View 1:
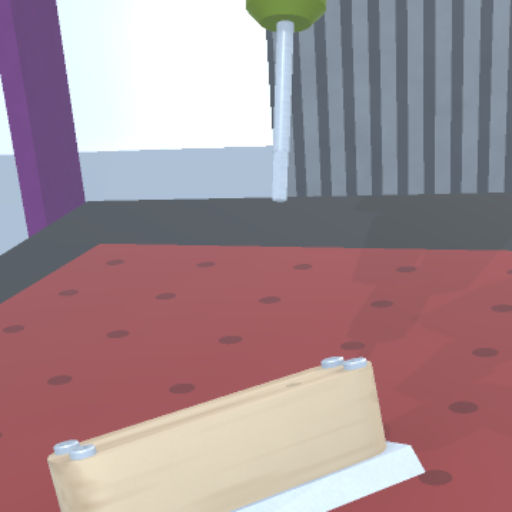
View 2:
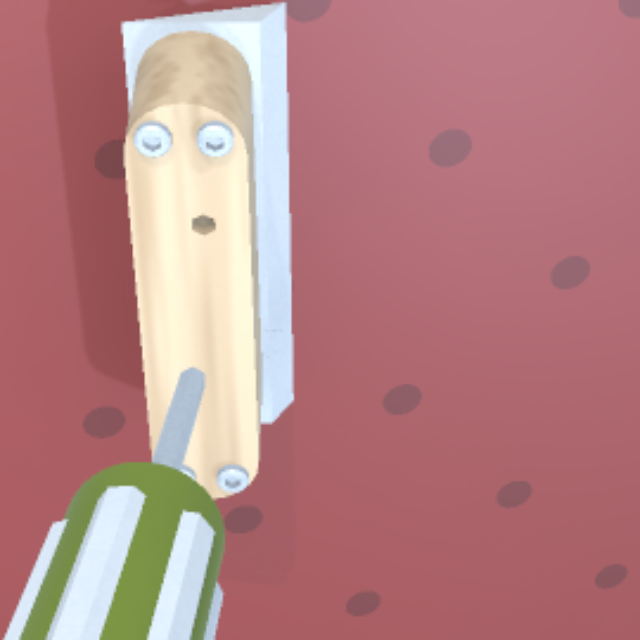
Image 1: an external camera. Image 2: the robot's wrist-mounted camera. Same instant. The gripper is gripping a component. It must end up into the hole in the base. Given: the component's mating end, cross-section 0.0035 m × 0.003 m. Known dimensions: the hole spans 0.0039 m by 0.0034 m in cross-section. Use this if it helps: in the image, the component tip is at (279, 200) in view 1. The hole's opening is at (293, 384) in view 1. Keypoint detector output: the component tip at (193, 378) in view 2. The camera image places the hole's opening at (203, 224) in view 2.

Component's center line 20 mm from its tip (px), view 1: (282, 104)
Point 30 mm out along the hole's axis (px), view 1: (266, 248)
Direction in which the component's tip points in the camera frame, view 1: [-0.03, 1.00, 0.05]
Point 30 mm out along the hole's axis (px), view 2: (191, 359)
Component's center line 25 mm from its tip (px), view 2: (165, 469)
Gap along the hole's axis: 39.1 mm
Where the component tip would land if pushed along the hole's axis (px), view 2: (209, 198)
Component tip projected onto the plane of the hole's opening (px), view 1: (314, 379)
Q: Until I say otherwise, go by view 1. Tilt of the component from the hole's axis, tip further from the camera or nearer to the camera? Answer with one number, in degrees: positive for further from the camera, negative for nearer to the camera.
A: -12
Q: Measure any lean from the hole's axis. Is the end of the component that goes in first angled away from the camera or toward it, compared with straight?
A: toward
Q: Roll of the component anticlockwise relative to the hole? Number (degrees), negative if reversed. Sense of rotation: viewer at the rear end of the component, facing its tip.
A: -1
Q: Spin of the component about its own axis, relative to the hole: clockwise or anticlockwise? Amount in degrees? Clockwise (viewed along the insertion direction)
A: 1° clockwise
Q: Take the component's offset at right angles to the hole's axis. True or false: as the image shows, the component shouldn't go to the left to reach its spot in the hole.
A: False
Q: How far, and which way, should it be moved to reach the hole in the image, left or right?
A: 4.7 mm left
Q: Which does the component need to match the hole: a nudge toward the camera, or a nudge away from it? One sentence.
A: It needs a nudge toward the camera.
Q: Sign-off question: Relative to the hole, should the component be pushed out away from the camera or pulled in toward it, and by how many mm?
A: In toward the camera, 1.6 mm
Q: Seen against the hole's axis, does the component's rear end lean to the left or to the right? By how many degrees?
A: 13° right
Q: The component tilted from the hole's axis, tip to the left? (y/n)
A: Yes
